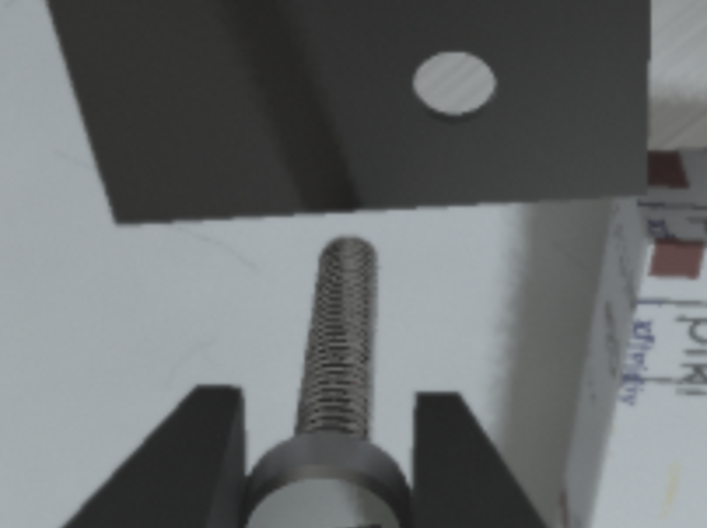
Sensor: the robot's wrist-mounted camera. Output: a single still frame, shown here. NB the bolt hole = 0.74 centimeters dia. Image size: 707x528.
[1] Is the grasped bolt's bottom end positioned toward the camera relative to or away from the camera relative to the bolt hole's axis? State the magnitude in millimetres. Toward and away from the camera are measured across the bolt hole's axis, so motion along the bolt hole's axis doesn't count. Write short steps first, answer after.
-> Tip at [349, 260], bolt hole at [454, 88]
Gap along the axis ≈ 1.5 mm
Pushed straight in, it lands at [350, 250]
Its miss has a component of 169.7 px away from the camera
Scale that way ≈ 8.77 px/mm
Offset = 169.7 / 8.77 = 19.4 mm
=> 19.4 mm away
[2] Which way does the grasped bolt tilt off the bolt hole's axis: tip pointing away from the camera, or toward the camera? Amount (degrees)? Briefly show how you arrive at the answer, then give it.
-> Tip at [349, 260]
30 mm back along its center line: [331, 460]
If it were straight, that would be at [315, 516]
The difference has a component of 51.2 px toward the camera
At about 9.05 px/mm, that's 51.2 / 9.05 = 5.7 mm
Its rear end leans asin(5.7 / 30) = 11° that way, so its tip points away from the camera
=> 11 deg away
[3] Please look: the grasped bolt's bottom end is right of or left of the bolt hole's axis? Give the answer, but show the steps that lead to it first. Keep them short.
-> Tip at [349, 260], bolt hole at [454, 88]
Gap along the axis ≈ 1.5 mm
Pushed straight in, it lands at [350, 250]
Its miss has a component of 90.1 px left
Scale that way ≈ 10.68 px/mm
Offset = 90.1 / 10.68 = 8.4 mm
=> Left
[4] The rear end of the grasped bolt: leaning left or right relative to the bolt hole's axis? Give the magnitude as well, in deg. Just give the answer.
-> 2 deg right
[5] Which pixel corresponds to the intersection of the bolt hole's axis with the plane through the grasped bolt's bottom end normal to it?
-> [454, 97]
